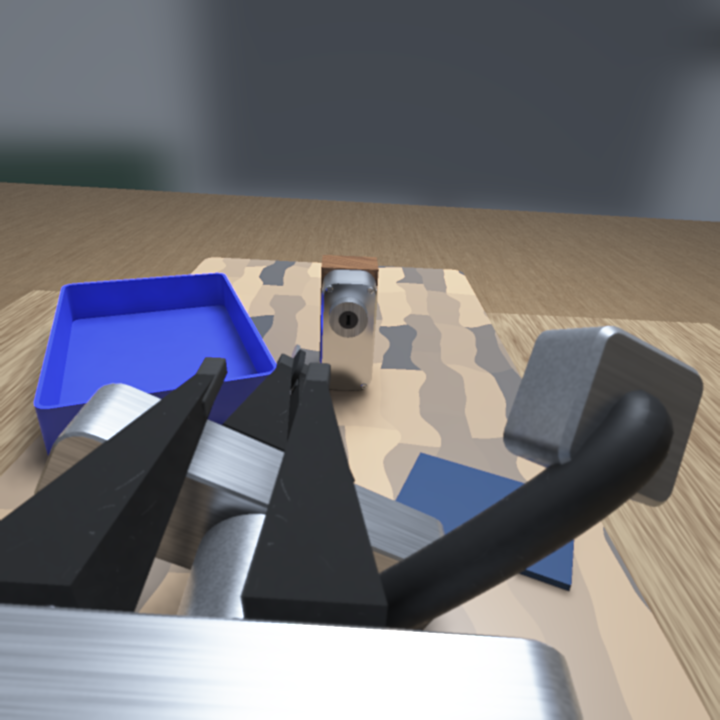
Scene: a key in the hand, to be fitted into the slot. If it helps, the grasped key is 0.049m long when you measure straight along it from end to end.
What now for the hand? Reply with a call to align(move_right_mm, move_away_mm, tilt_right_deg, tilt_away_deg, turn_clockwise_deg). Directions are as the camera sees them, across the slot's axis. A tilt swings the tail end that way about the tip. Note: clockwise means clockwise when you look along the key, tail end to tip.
align(32.2, -13.7, 0, 0, -27)

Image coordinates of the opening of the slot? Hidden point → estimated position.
(348, 320)

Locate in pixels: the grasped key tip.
(296, 347)

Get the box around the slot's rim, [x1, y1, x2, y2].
[346, 314, 350, 325]

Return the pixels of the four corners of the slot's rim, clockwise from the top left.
(346, 314), (350, 314), (350, 325), (346, 325)

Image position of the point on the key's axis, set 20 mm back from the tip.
(293, 362)

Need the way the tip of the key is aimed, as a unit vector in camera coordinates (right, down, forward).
[-0.03, -0.45, 0.89]

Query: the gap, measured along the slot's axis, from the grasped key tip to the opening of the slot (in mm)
20

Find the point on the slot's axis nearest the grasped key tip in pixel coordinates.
(348, 332)

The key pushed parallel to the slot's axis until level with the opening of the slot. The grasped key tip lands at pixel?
(299, 334)
